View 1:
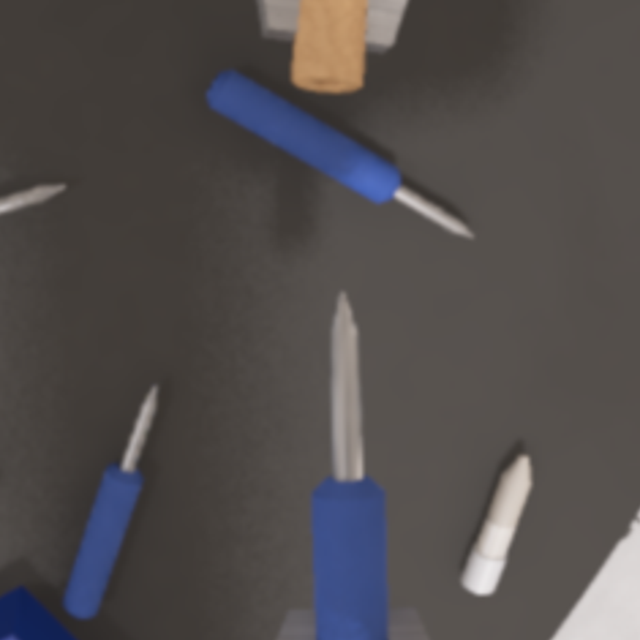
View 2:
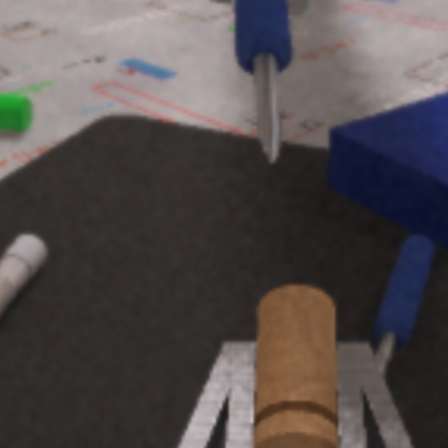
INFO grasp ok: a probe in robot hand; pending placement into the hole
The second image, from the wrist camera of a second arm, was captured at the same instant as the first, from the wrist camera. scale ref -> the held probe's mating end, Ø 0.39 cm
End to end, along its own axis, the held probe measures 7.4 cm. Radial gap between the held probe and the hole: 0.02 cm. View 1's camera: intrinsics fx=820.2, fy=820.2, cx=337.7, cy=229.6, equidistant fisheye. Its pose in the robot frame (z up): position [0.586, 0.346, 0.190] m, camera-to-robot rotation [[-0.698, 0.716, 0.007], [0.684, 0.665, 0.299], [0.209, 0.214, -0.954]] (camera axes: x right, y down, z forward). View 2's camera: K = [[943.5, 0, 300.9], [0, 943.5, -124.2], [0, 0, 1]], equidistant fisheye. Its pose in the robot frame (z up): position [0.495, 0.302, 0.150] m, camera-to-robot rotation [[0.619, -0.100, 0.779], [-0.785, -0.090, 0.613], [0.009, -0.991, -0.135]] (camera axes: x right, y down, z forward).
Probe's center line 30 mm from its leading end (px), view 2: x=263, y=41
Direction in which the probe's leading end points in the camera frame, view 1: [-0.03, -0.99, 0.11]
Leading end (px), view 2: x=272, y=162
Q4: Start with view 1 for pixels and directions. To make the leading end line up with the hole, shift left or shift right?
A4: Left
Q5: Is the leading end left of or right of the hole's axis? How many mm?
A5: Right, 3.9 mm
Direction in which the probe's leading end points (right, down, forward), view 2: [0.08, 0.45, -0.89]
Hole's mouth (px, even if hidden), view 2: x=296, y=307
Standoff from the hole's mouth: 27.4 mm
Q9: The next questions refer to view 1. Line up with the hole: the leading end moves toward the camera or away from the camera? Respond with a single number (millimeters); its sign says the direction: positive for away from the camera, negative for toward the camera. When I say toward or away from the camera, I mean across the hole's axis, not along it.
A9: 0.3
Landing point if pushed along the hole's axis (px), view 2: x=266, y=301
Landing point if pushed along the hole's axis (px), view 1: x=356, y=85
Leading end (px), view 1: x=342, y=292
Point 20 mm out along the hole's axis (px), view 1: x=316, y=234
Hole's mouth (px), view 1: x=326, y=84
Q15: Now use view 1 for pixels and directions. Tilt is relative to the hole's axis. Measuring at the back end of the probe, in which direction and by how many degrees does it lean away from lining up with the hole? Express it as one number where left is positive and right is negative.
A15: -5°
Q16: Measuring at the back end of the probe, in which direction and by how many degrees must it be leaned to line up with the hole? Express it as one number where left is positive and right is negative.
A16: +5°
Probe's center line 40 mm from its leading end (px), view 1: x=351, y=590
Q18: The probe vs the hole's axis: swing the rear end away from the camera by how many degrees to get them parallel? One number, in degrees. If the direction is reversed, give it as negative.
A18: 3
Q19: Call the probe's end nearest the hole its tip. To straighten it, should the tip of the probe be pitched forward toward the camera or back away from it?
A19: The tip should be pitched forward toward the camera.
